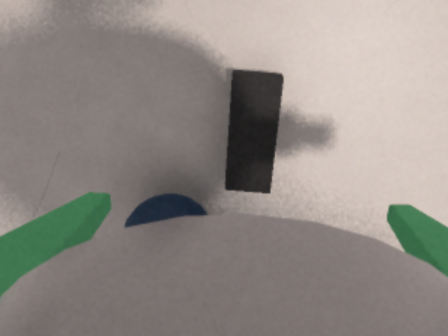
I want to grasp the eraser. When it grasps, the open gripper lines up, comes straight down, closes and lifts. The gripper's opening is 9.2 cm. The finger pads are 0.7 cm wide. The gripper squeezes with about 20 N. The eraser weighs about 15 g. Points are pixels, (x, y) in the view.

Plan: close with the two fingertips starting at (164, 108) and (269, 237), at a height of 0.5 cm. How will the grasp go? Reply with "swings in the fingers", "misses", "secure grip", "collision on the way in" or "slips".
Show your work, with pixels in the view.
Way in: clear.
The fingers overlap it by 0.8 cm from their tips.
They meet a corner or a slope.
That's too steep for friction to hold.
Answer: slips
